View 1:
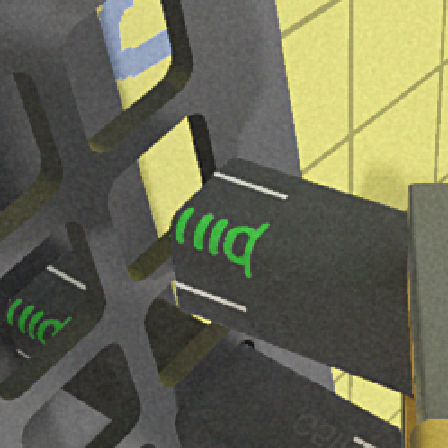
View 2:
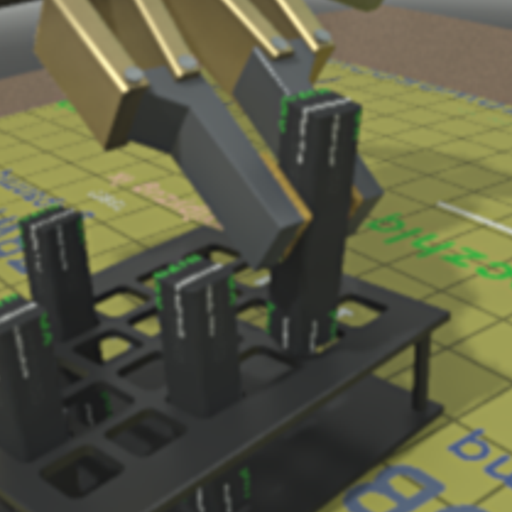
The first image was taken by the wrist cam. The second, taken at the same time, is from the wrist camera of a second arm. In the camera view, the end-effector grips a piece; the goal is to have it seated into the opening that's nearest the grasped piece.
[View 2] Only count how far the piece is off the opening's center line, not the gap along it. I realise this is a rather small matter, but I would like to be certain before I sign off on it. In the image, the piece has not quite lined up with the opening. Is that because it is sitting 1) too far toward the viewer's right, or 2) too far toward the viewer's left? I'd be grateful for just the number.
2
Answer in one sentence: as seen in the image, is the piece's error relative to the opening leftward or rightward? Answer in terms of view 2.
Its error is leftward.
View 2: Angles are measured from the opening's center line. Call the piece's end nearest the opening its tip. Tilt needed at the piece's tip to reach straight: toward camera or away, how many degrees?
Toward, 6°
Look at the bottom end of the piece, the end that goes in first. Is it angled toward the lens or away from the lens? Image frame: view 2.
away
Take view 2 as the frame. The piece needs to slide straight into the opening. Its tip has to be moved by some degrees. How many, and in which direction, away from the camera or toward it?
6 degrees, toward the camera.
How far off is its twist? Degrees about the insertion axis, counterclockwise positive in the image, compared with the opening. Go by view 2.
-8
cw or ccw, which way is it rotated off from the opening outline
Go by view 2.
cw
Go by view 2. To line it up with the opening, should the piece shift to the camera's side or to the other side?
the other side
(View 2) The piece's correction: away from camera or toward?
Away from the camera.
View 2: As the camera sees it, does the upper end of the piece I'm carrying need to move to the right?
No
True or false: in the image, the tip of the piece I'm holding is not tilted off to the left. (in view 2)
False
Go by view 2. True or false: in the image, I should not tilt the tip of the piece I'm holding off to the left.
True
